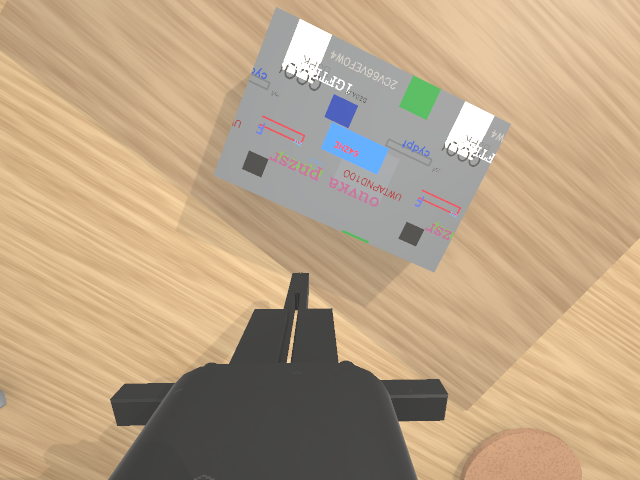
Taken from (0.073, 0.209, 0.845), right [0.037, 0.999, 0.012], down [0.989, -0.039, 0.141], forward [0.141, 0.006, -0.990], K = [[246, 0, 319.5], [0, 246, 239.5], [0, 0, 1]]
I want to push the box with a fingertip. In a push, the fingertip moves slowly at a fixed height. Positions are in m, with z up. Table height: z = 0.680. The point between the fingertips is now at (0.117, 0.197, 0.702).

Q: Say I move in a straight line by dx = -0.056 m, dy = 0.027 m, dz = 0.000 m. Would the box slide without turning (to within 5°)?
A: Yes.
